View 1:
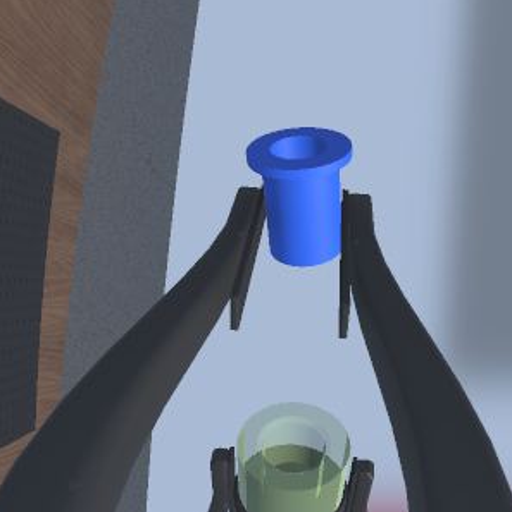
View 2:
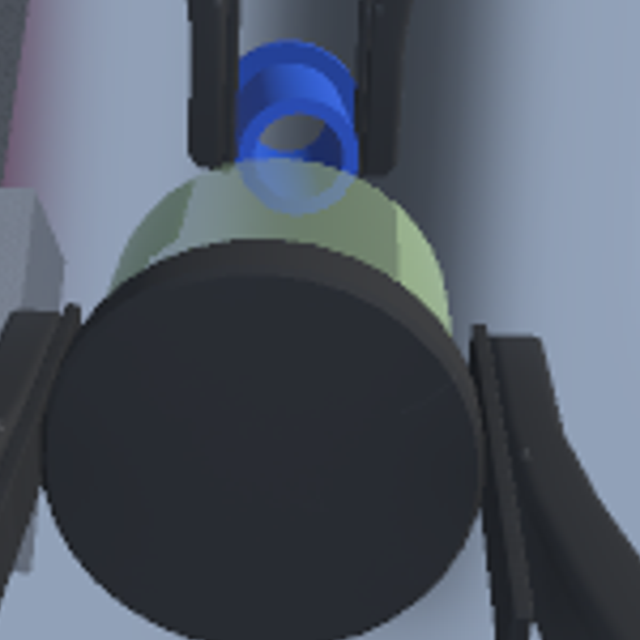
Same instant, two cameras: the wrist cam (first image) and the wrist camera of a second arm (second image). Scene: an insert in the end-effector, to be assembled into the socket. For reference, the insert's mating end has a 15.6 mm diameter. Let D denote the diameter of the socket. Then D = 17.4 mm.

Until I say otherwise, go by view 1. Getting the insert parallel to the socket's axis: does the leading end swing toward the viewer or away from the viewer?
away
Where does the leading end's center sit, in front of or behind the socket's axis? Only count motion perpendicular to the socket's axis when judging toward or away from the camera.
behind
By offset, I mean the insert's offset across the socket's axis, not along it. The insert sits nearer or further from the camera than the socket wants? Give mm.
Further, 5.7 mm.
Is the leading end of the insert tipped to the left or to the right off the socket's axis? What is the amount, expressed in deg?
right, 6°
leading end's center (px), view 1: [306, 246]
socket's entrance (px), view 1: [293, 444]
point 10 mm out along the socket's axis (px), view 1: [295, 421]
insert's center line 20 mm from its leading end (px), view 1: [299, 162]
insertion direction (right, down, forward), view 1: [0.00, 0.87, 0.49]
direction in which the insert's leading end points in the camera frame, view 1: [0.09, 0.90, 0.43]
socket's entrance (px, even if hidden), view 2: [278, 318]
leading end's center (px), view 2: [298, 157]
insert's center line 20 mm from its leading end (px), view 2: [288, 118]
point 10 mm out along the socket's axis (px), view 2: [283, 275]
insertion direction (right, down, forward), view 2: [-0.06, 0.40, -0.91]
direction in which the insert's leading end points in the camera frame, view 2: [0.05, 0.36, -0.93]
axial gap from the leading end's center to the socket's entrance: 62.7 mm
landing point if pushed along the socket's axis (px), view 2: [275, 375]
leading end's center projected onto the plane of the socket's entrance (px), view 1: [295, 428]
